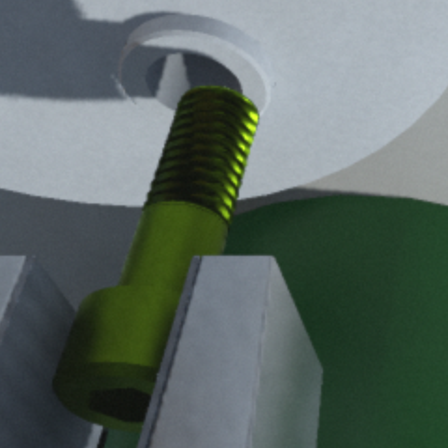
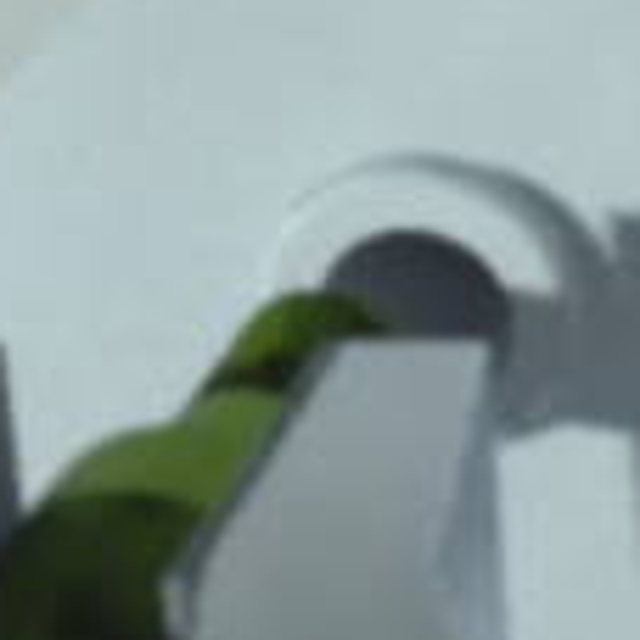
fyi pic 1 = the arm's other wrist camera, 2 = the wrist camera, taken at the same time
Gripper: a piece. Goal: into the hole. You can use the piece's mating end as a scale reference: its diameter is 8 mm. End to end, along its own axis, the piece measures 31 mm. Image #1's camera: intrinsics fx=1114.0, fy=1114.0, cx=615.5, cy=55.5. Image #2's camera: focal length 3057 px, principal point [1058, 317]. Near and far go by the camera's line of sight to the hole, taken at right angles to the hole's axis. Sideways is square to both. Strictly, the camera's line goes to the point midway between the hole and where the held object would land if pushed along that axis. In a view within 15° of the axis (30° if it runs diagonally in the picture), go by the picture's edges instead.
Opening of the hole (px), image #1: [194, 86]
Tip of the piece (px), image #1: [220, 108]
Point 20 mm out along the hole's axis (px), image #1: [140, 247]
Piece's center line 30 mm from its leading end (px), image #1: [133, 394]
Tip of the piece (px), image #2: [322, 363]
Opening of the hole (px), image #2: [415, 319]
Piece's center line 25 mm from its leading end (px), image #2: [176, 583]
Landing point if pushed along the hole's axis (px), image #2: [341, 332]
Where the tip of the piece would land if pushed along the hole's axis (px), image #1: [228, 81]
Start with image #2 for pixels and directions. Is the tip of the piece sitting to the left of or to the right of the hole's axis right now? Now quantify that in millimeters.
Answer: Left, 2.7 mm
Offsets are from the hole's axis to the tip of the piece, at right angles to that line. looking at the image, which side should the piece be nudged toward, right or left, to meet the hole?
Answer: right
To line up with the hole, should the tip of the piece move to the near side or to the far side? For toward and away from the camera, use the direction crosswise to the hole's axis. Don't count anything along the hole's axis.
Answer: Near side
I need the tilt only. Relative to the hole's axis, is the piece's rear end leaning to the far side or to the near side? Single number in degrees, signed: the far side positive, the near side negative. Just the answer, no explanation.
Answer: -4
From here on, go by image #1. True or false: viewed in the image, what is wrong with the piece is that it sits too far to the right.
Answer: True
